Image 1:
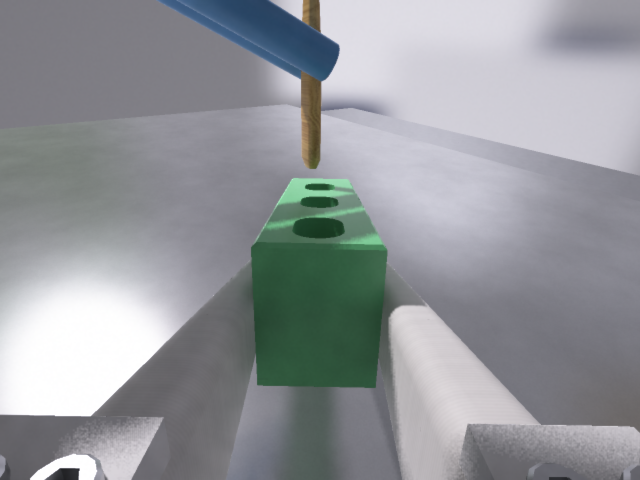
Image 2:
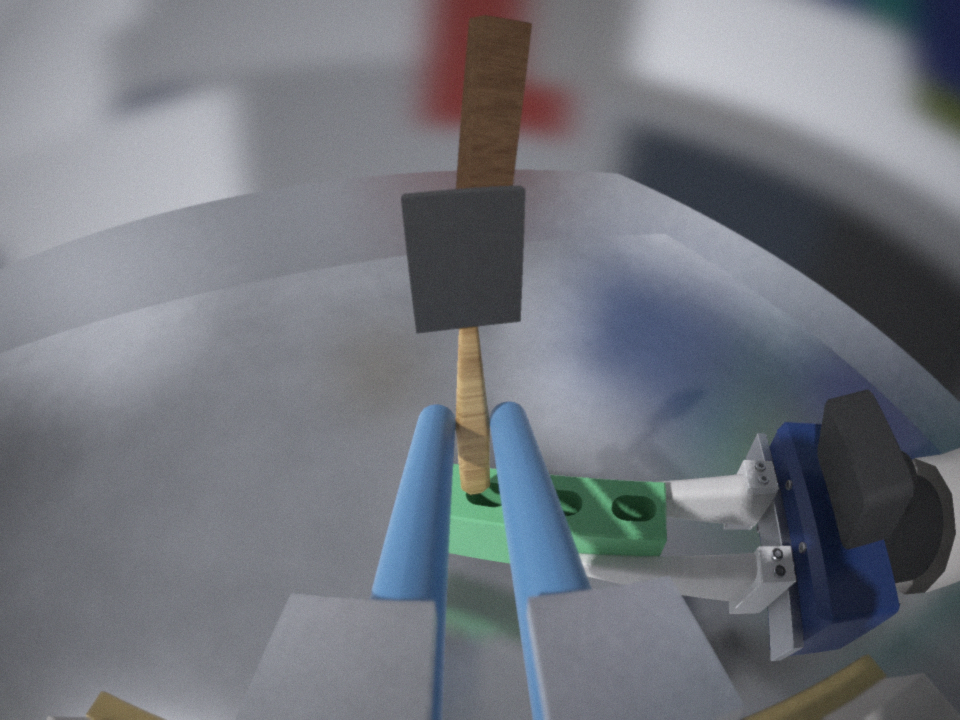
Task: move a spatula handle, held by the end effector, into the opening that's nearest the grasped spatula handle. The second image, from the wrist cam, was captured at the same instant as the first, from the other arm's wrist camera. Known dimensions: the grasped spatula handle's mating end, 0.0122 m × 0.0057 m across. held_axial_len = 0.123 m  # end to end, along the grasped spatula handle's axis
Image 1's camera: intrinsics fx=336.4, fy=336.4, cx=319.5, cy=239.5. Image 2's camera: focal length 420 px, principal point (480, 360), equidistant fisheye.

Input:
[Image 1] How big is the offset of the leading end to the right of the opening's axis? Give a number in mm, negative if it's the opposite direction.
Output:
-4.1
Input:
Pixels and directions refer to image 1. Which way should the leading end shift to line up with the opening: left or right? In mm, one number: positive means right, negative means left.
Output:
+4.1
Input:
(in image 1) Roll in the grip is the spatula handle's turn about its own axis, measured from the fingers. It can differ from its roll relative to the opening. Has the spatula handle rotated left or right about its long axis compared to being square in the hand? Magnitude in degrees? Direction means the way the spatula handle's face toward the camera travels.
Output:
right, 7°
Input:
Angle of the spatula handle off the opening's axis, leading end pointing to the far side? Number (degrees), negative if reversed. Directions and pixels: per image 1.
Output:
+7
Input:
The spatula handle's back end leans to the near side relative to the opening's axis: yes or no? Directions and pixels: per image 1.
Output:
yes
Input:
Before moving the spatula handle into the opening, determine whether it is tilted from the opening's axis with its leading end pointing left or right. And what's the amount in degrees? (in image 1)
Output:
0°
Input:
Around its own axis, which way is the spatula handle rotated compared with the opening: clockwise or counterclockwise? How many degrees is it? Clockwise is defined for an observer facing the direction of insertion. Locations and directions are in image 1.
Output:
counterclockwise, 25°
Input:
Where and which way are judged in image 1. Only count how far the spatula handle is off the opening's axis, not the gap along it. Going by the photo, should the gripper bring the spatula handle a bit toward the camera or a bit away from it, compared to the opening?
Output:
A bit toward the camera, 3.1 mm.
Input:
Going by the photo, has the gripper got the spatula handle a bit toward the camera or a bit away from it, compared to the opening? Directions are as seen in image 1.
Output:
A bit away from the camera, 3.1 mm.
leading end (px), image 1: (310, 167)
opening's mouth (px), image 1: (319, 186)
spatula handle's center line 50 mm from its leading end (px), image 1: (311, 35)
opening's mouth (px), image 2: (487, 494)
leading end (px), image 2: (475, 490)
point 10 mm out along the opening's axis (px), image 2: (484, 480)
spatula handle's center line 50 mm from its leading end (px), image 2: (472, 408)
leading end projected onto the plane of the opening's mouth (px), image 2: (478, 500)
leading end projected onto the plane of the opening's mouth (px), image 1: (310, 185)
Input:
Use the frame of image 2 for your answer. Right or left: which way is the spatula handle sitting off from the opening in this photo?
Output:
left
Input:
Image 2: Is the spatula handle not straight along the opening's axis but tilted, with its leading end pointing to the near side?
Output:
no
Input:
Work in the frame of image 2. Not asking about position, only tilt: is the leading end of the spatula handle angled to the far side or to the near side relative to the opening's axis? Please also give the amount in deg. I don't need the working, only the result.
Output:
far side, 3°
